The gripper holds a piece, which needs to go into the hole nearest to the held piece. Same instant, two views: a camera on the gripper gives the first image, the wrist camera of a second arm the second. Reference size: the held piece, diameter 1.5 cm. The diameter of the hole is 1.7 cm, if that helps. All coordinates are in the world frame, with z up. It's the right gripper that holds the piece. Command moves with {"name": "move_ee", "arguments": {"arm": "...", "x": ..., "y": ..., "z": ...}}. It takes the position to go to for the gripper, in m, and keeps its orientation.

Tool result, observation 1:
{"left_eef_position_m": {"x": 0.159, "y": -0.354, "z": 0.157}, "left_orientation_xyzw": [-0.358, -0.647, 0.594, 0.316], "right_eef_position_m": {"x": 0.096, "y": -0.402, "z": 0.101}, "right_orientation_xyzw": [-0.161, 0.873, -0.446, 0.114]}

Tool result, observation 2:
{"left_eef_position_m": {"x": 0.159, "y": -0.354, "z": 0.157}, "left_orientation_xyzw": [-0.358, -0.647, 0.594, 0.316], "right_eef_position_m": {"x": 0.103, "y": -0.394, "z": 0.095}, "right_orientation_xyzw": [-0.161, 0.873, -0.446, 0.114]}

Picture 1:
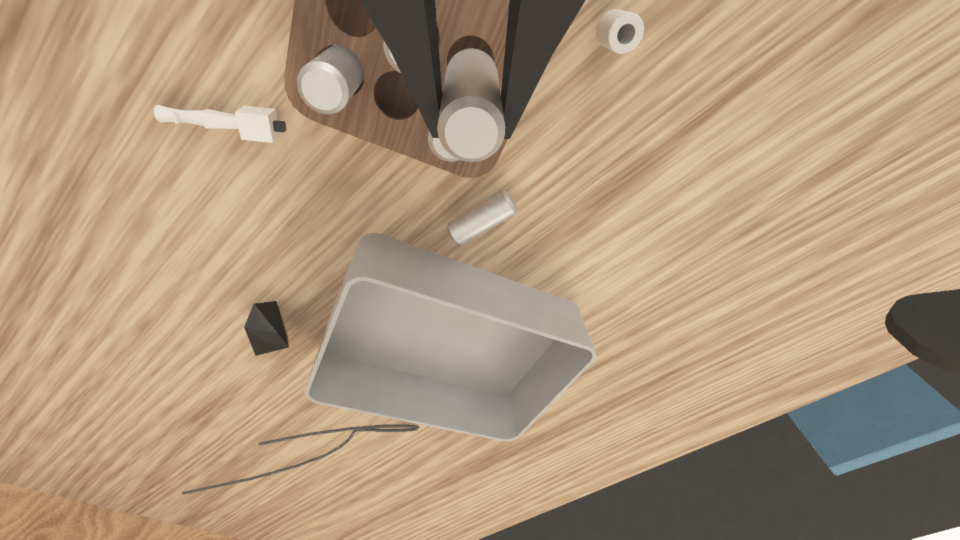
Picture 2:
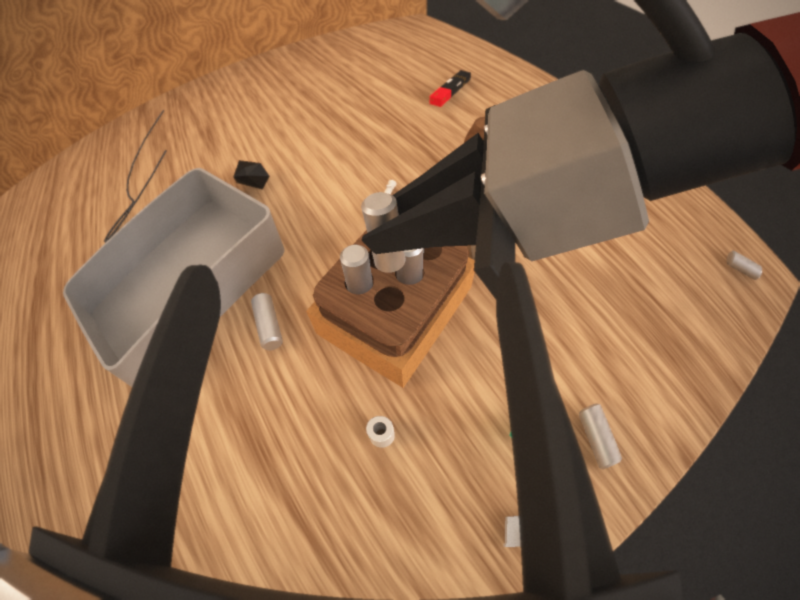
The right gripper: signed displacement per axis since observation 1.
{"x": 0.007, "y": 0.008, "z": -0.006}
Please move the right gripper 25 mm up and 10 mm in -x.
{"name": "move_ee", "arguments": {"arm": "right", "x": 0.093, "y": -0.394, "z": 0.120}}
